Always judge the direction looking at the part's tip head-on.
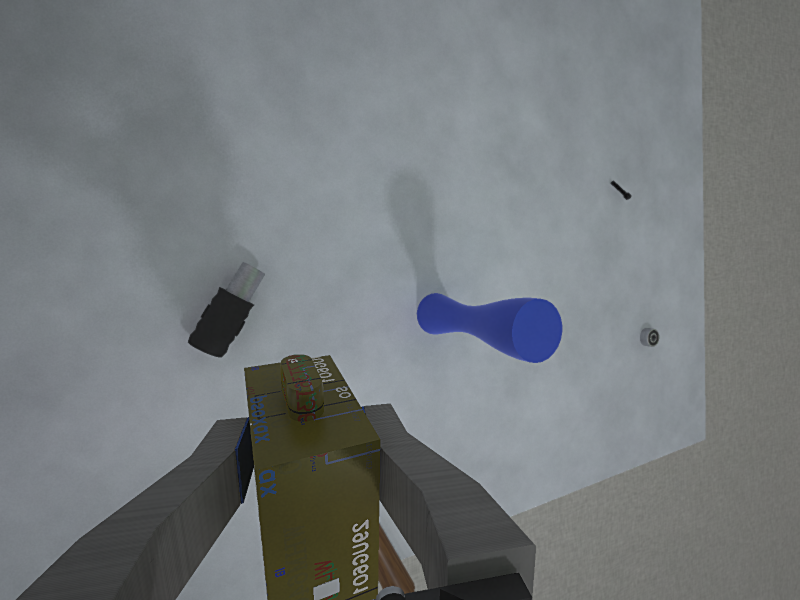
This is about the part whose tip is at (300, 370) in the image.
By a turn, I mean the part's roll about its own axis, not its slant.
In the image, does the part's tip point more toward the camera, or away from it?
toward
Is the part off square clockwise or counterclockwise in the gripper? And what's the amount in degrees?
13 deg counterclockwise
